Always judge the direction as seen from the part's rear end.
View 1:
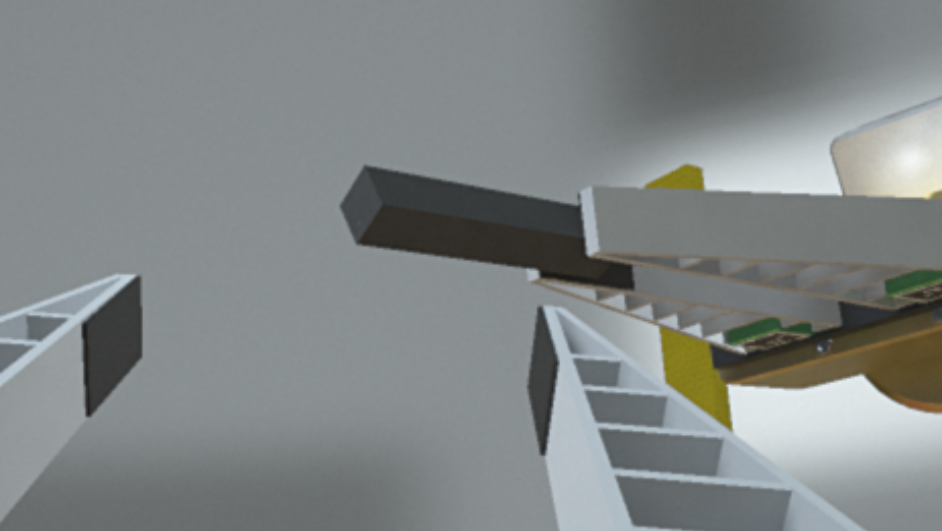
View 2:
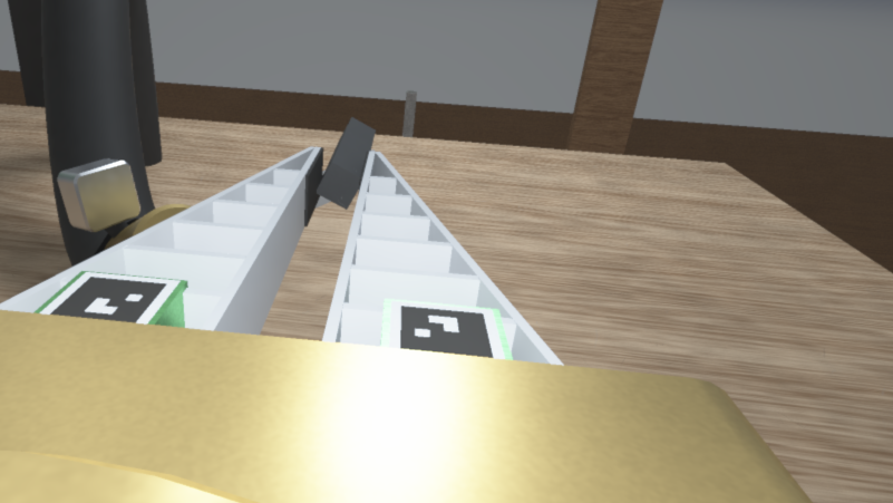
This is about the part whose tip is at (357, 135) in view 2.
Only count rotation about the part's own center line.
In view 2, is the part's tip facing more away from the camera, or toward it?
Away

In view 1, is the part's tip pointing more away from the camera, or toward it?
Toward

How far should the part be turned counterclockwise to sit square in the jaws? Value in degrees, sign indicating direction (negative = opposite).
25
